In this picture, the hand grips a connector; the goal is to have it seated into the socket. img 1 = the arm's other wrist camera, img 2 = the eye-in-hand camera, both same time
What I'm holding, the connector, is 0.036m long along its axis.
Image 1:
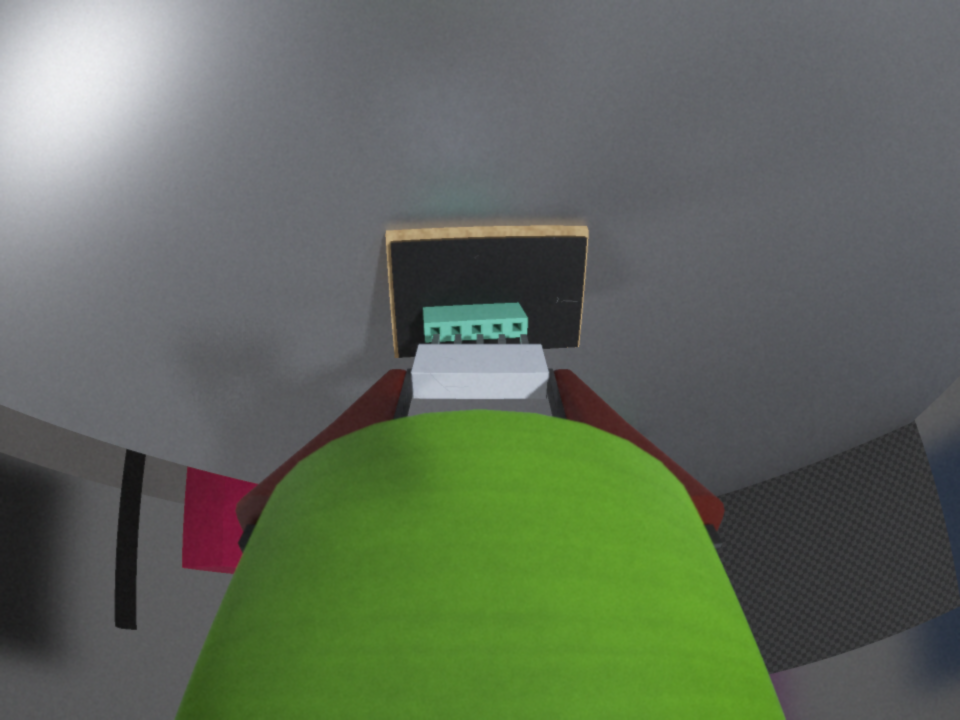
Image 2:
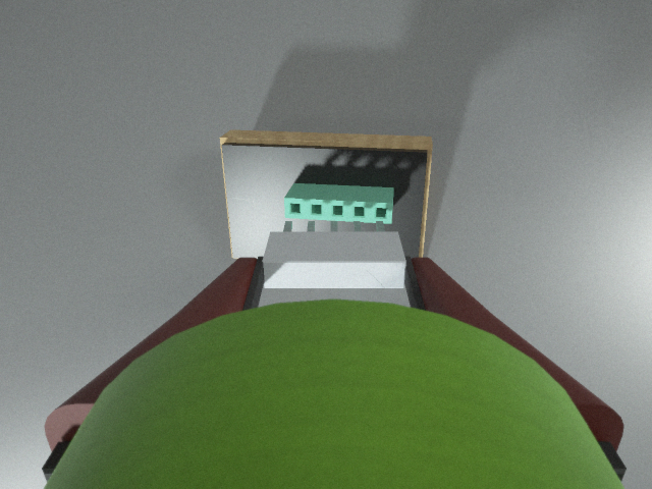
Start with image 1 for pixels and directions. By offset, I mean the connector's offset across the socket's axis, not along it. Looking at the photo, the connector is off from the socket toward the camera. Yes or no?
Yes
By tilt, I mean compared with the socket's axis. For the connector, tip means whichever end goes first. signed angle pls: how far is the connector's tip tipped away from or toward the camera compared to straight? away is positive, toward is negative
+3°
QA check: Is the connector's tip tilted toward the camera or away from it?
The tip is tilted 3° away from the camera.
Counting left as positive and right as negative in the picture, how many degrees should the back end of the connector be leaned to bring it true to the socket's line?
-7°
